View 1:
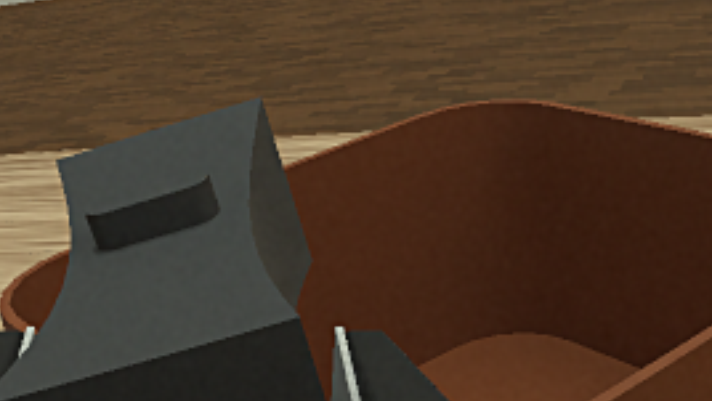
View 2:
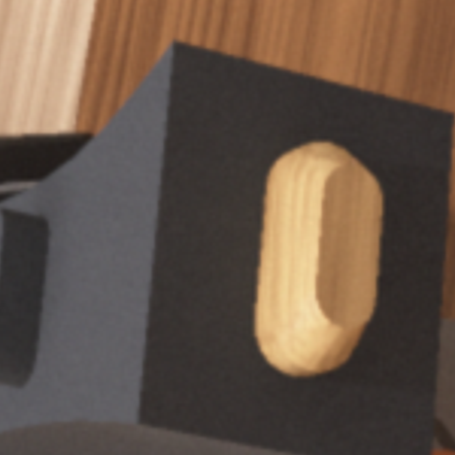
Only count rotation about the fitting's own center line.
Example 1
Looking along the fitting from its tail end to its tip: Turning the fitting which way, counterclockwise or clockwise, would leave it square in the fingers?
Clockwise
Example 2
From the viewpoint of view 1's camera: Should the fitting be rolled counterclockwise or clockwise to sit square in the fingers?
Clockwise
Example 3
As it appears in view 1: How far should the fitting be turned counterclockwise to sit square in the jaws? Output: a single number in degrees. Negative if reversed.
-17.8
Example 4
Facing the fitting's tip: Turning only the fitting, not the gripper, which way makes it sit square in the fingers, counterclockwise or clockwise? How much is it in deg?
Counterclockwise, 17.8 degrees
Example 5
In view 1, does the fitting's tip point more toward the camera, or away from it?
Away
